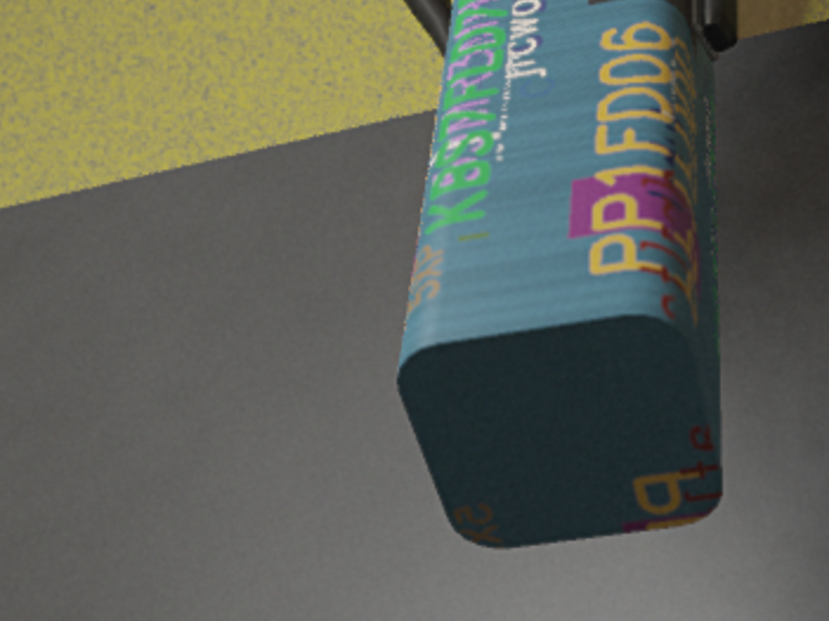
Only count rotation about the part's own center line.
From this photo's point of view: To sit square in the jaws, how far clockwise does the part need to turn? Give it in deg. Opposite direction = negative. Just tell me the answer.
-18
